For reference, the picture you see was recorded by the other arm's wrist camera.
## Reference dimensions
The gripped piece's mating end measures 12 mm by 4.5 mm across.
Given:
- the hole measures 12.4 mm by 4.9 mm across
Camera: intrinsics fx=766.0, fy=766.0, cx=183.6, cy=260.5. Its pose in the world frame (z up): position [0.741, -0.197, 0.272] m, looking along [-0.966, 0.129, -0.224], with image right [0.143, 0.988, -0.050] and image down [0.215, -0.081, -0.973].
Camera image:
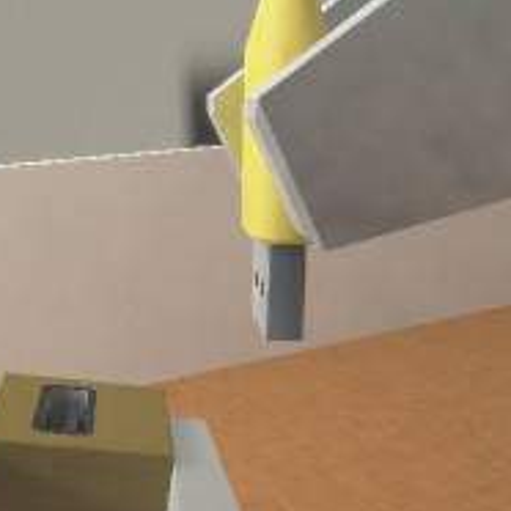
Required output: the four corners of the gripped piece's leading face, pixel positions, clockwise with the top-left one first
[252, 315], [286, 315], [303, 343], [265, 343]

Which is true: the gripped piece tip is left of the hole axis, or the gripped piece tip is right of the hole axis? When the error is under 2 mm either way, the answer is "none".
Right

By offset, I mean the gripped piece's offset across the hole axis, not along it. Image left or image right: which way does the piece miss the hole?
Image right

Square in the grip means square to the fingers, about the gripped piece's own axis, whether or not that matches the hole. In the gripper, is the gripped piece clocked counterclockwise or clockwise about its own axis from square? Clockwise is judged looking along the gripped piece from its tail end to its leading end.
Clockwise

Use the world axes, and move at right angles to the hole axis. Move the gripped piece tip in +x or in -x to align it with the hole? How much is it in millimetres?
+x, 2 mm

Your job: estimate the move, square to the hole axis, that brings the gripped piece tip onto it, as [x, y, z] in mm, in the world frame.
[2.2, -24.3, 4.7]

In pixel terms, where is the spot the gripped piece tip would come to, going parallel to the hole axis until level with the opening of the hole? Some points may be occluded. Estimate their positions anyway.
[261, 415]

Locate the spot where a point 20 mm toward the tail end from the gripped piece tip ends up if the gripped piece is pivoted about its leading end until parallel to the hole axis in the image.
[303, 168]

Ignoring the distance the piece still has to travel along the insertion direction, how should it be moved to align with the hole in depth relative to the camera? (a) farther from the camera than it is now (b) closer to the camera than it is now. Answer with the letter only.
b

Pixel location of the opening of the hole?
[66, 408]

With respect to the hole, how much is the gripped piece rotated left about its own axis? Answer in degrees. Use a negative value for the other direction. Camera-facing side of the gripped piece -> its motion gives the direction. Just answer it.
2

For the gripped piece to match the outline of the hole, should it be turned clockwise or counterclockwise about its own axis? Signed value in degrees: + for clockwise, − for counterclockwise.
-2

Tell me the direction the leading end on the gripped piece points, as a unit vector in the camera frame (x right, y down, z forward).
[-0.01, 0.98, 0.20]

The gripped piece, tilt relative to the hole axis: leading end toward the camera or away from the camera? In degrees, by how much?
Away, 1°

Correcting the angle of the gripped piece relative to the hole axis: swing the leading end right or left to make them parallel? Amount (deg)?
Left, 7°

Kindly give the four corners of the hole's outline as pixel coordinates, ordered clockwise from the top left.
[49, 386], [88, 390], [84, 432], [40, 428]

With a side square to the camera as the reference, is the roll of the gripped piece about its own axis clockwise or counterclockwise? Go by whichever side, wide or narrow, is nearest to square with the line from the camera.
Counterclockwise

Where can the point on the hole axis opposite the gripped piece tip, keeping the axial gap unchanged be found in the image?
[76, 315]

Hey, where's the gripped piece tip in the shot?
[276, 328]

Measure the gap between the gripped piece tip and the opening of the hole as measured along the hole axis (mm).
12 mm

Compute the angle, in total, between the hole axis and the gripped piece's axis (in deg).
7°

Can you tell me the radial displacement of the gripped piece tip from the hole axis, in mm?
25 mm
